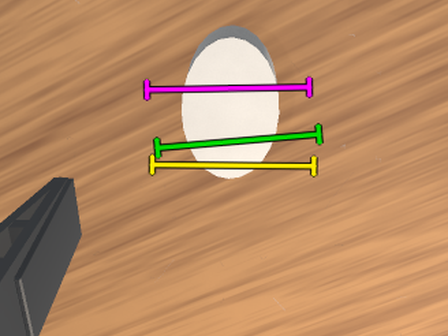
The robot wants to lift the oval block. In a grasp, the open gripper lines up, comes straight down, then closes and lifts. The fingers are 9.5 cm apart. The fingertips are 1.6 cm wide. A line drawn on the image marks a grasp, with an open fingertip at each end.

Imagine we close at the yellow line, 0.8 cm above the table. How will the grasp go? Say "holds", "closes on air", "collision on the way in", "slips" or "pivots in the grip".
slips
